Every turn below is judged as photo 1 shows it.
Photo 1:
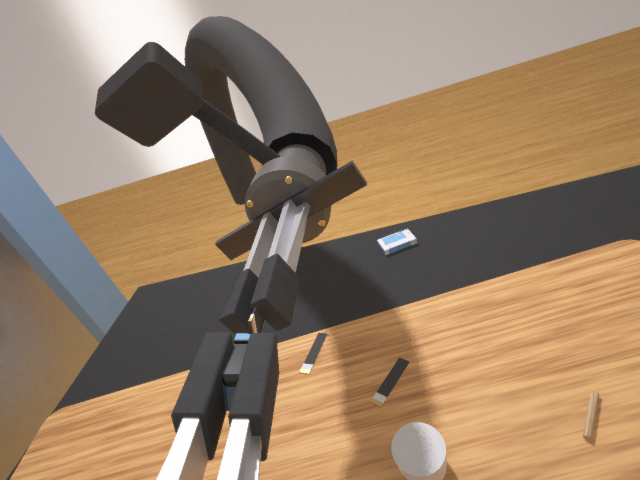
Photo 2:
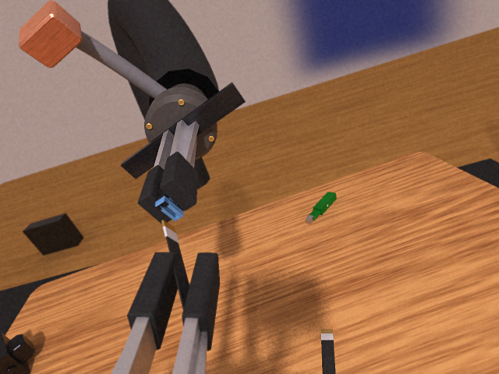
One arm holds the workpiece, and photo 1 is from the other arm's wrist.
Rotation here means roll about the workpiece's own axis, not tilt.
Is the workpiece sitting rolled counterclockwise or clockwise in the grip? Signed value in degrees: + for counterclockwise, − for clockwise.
-22.3
